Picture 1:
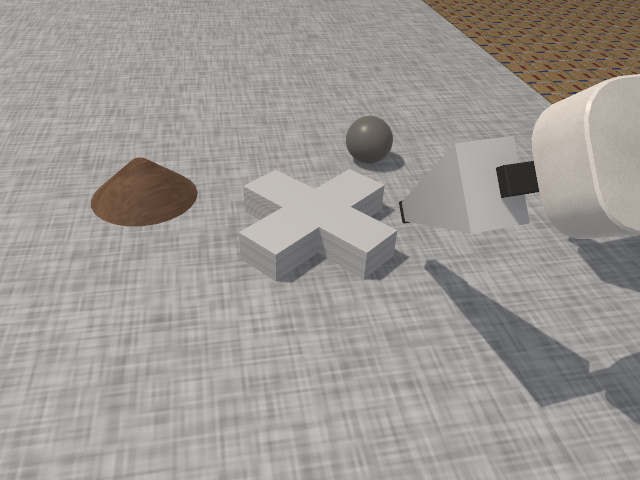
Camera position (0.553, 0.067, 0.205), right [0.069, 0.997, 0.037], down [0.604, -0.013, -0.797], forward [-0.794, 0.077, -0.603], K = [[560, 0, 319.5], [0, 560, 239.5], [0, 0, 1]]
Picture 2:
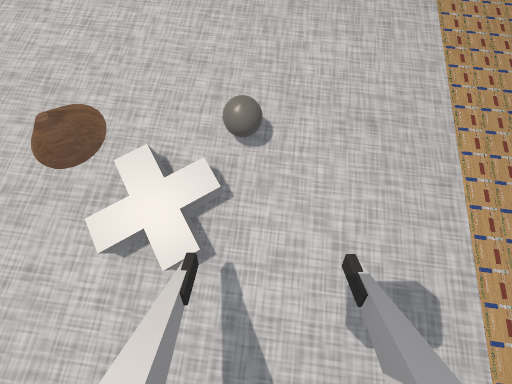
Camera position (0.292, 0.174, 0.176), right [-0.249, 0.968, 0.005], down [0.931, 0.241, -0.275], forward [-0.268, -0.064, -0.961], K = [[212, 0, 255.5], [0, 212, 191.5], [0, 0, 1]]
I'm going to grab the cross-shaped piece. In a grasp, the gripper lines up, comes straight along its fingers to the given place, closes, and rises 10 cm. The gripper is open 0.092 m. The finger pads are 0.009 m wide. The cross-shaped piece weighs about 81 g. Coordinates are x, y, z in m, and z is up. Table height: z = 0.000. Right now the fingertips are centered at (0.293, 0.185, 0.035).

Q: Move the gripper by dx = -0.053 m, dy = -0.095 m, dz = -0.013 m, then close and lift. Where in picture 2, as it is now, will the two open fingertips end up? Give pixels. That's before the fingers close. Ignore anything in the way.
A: (108, 158) and (225, 159)

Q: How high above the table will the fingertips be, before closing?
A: 0.022 m

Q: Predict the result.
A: It slips out of the fingers as they lift.

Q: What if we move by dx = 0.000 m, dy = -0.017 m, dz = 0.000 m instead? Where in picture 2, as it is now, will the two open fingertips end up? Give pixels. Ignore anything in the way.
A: (172, 251) and (317, 253)

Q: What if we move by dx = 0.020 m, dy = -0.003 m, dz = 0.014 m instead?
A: (173, 295) and (341, 296)

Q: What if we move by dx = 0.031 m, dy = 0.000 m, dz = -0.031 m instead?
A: (195, 300) and (320, 301)
